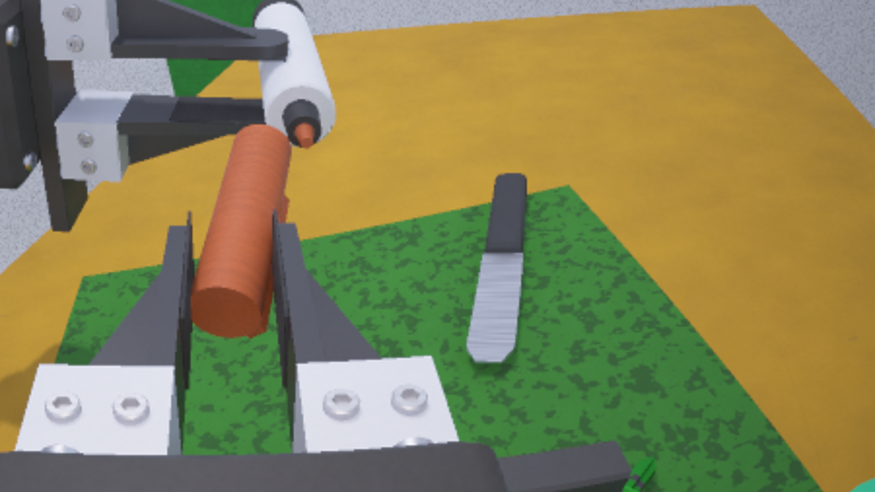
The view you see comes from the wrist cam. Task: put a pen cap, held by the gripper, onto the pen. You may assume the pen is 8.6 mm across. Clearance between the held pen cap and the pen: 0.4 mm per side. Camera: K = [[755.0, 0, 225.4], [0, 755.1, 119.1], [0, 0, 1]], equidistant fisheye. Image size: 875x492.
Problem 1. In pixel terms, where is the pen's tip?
(306, 143)
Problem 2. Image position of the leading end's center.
(262, 148)
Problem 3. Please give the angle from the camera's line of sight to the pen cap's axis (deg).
37
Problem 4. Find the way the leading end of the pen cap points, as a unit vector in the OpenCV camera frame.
[0.17, -0.55, 0.82]
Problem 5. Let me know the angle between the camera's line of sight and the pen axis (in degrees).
28
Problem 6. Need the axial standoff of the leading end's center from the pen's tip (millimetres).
2.0
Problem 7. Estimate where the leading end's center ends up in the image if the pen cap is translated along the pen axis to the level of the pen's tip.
(261, 143)
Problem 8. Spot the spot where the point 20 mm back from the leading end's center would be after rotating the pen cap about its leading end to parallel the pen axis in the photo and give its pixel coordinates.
(267, 197)
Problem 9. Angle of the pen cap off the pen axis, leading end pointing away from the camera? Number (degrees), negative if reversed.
-7
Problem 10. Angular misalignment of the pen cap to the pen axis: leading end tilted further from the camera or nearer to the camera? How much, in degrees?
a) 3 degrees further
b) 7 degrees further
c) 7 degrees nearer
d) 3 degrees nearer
c
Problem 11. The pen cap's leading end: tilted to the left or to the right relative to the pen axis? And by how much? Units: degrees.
12 degrees right
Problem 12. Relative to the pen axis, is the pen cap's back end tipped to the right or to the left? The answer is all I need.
Left
